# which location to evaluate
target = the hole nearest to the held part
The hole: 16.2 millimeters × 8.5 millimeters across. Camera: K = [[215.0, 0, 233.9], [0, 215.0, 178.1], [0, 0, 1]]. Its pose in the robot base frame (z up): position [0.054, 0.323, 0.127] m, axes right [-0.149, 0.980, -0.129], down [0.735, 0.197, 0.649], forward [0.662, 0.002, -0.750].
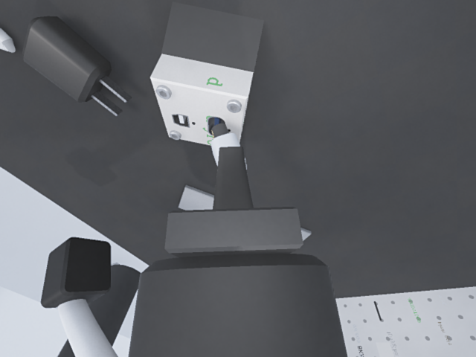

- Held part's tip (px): x=219, y=131
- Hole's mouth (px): x=216, y=127
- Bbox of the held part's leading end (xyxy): [211, 123, 226, 139]
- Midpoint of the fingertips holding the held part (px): x=231, y=163
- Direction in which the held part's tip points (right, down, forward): [-0.33, -0.90, 0.28]
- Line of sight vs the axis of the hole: 53°
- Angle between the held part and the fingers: 19°
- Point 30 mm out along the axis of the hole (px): x=202, y=176
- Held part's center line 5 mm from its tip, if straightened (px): x=217, y=139
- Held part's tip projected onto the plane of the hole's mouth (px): x=220, y=127

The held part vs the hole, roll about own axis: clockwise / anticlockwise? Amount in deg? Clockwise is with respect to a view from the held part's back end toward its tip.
5° anticlockwise

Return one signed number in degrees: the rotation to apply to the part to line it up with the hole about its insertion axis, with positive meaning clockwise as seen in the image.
5

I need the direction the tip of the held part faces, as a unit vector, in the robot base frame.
[-0.43, -0.50, -0.75]

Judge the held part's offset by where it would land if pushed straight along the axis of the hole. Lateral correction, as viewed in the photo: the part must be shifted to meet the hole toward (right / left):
Left

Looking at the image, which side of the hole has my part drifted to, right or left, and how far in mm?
Right, 2.1 mm

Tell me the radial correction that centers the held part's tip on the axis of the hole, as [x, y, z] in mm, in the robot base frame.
[0.5, -2.2, -0.2]

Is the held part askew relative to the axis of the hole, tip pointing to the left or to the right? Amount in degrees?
30° left

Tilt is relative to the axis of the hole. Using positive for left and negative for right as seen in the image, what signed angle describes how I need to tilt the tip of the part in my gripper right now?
-30°

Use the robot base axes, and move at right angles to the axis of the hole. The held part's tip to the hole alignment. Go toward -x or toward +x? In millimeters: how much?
0.5 mm +x
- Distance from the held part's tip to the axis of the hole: 2.3 mm
